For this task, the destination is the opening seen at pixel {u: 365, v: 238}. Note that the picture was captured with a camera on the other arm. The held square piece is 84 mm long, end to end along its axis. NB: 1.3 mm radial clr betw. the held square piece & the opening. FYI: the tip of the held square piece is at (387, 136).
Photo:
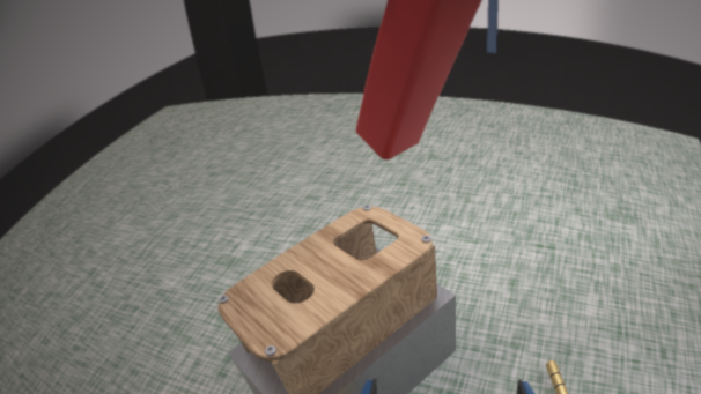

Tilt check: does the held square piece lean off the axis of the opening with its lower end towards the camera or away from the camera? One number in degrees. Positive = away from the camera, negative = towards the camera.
27
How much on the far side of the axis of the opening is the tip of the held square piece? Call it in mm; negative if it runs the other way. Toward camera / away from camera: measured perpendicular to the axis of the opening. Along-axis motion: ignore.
12.7
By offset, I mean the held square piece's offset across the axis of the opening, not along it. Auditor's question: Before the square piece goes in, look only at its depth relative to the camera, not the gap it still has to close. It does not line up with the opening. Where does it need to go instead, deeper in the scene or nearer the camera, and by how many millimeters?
Nearer the camera, 12.7 mm
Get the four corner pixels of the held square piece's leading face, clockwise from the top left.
(356, 131), (389, 114), (417, 142), (384, 160)
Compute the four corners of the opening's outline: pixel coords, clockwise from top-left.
(329, 240), (367, 217), (401, 235), (362, 262)
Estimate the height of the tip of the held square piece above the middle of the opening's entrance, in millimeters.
43.2 mm
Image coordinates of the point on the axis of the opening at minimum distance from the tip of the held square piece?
(351, 154)
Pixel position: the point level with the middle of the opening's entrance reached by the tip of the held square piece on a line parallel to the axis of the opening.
(395, 217)
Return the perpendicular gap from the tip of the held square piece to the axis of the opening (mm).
20.2 mm
